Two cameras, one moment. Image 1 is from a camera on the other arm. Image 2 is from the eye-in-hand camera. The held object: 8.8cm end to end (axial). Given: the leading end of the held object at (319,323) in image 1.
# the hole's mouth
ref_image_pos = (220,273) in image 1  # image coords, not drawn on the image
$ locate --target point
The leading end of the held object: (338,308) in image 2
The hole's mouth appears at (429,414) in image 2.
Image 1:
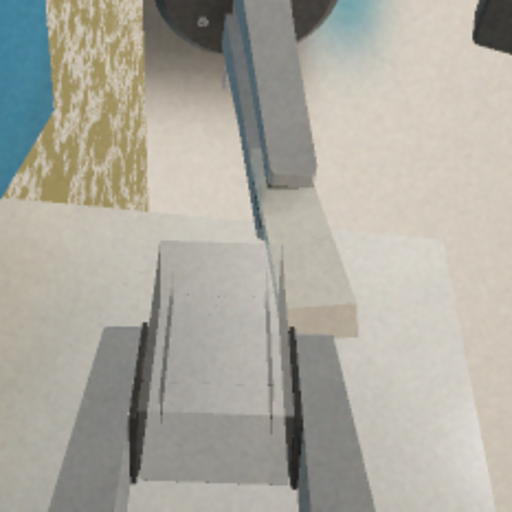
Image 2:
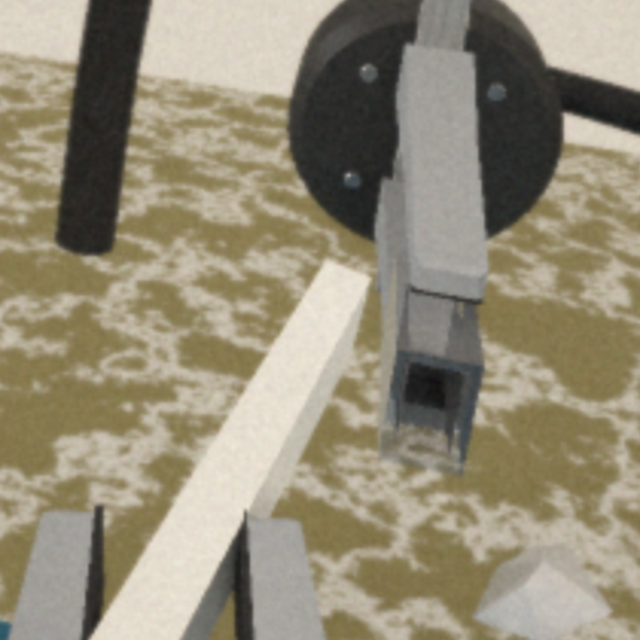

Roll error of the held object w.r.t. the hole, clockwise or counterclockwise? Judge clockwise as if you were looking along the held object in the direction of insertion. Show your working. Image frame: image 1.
Across its tip, its midline runs from (282,326) to (357,320)
Matched to the hole, that would run from (282,323) to (357,323)
So it's rolled about 5° clockwise
Answer: Clockwise
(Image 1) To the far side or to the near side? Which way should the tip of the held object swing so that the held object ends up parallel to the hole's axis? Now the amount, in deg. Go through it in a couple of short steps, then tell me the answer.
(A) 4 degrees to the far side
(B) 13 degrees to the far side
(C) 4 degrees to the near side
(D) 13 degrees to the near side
Tip at (319,323)
50 mm back along its center line: (290,213)
If it were straight, that would be at (301,176)
The difference has a component of 33.3 px to the far side
At about 3.04 px/mm, that's 33.3 / 3.04 = 11.0 mm
Its rear end leans asin(11.0 / 50) = 13° that way, so its tip points to the near side
Answer: B
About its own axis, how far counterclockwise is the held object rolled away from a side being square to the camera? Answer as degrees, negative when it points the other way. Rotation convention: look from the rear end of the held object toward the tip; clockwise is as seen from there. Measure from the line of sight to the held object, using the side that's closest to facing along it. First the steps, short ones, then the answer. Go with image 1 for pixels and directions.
Across its tip, its midline runs from (282,326) to (357,320)
Square to the camera, that would run from (283,332) to (356,313)
So it's rolled about 11° counterclockwise
Answer: +11
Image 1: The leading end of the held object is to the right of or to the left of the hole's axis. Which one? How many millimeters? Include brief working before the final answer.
Tip at (319,323), hole at (220,273)
Gap along the axis ≈ 6.6 mm
Pushed straight in, it lands at (323,349)
Its miss has a component of 98.8 px right
Scale that way ≈ 5.07 px/mm
Offset = 98.8 / 5.07 = 19.5 mm
Answer: Right, 19.5 mm
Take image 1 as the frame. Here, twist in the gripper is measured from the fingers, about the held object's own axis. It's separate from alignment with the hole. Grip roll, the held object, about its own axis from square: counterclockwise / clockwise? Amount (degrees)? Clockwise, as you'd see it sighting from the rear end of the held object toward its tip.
Clockwise, 9 degrees
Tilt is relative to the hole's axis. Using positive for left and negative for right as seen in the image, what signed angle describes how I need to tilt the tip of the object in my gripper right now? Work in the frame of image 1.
4°
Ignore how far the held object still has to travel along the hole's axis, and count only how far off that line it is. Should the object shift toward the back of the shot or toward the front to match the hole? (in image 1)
Toward the front
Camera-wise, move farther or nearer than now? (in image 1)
Nearer
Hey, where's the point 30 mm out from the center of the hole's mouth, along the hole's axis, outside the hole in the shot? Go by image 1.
(222,177)
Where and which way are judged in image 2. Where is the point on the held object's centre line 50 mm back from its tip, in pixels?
(229,504)
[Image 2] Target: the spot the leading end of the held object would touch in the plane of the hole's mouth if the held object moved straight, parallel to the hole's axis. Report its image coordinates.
(340,288)
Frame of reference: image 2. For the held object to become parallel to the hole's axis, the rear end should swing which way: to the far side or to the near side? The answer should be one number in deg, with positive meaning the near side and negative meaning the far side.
+1
